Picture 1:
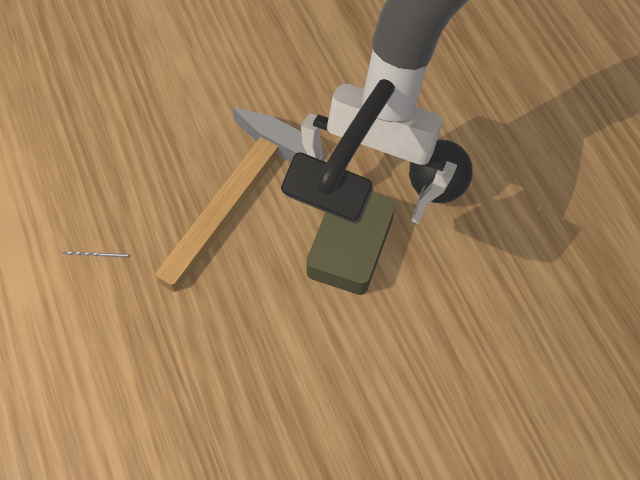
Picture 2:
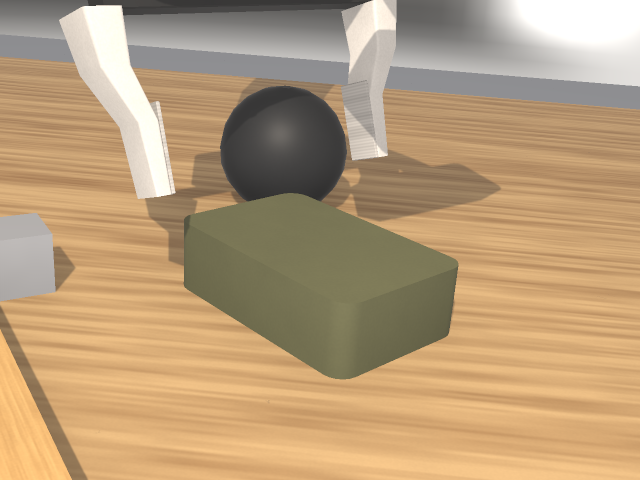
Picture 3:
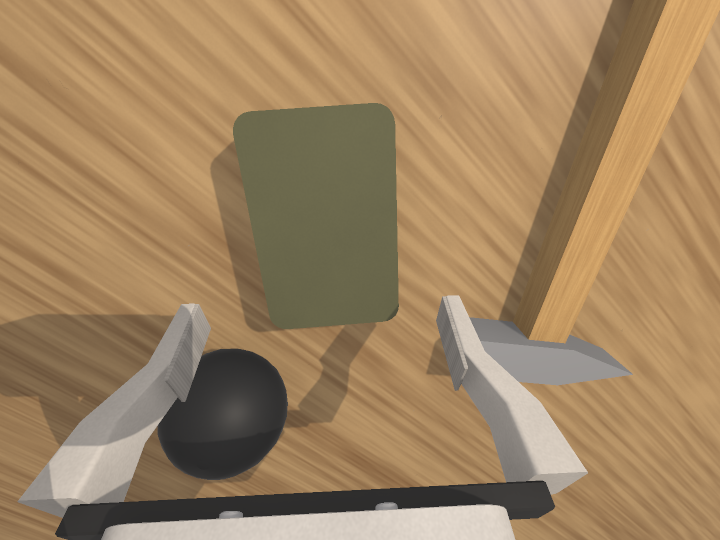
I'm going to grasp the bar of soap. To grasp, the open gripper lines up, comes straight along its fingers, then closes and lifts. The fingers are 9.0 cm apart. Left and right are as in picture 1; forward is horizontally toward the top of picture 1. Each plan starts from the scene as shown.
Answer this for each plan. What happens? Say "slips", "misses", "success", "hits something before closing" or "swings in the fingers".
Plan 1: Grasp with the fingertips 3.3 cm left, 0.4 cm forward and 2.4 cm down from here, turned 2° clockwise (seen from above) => hits something before closing
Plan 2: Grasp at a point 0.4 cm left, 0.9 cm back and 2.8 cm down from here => success
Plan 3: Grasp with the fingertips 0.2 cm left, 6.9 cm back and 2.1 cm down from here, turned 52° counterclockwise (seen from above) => slips
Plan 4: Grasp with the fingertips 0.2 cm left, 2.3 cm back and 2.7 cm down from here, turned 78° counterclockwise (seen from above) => hits something before closing
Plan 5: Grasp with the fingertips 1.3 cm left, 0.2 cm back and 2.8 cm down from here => success
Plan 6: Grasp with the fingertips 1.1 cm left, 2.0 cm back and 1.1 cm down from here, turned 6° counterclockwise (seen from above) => misses
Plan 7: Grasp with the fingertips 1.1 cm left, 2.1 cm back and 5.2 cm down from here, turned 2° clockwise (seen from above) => hits something before closing
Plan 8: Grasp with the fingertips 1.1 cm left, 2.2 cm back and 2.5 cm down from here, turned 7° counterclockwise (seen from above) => success
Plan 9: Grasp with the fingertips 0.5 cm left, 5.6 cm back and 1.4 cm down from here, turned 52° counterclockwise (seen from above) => slips
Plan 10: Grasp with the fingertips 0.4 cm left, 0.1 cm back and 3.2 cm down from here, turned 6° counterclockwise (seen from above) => success
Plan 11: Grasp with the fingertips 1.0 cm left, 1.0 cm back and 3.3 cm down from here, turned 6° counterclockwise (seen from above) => success
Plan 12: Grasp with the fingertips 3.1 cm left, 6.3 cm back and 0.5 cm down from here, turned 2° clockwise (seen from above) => misses
